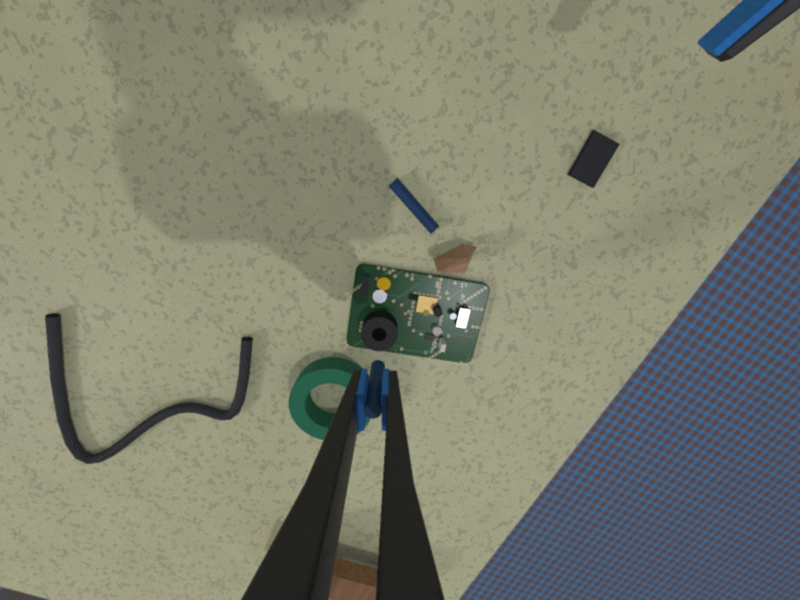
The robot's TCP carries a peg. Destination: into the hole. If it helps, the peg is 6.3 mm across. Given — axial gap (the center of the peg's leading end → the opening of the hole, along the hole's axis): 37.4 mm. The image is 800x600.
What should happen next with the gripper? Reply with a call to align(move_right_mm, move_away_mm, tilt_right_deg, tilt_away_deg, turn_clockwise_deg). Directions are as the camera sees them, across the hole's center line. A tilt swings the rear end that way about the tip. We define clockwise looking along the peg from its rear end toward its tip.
align(-0.9, 1.4, 1, 0, 0)
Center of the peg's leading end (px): (378, 366)
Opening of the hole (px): (379, 334)
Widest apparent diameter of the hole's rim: 14 px
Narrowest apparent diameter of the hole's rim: 13 px
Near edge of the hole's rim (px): (379, 328)
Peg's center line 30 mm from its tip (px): (373, 407)
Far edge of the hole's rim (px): (378, 341)
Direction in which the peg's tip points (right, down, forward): [0.00, -0.32, 0.95]
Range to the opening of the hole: 19.5 cm
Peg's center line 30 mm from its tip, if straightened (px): (374, 406)
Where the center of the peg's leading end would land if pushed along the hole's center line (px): (381, 332)
